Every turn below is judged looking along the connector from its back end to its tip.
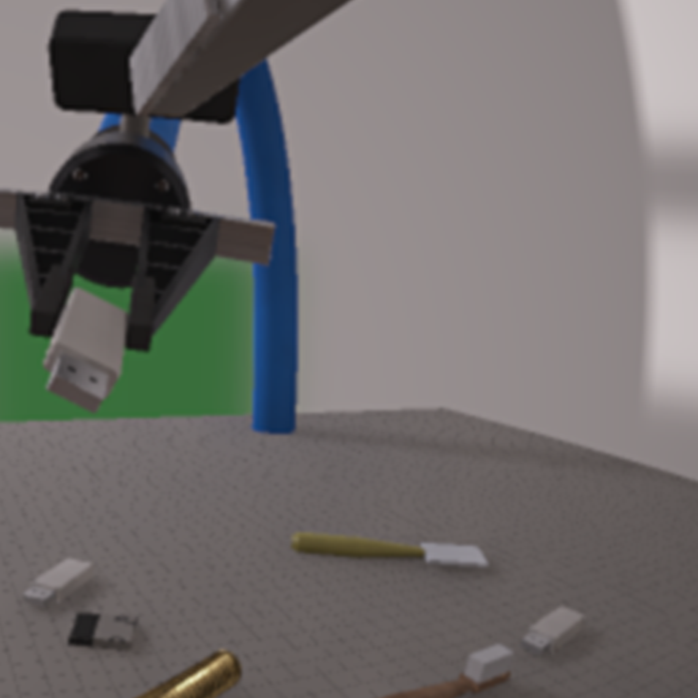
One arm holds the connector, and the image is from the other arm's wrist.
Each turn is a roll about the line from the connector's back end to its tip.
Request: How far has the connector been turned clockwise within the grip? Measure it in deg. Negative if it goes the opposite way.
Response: -20
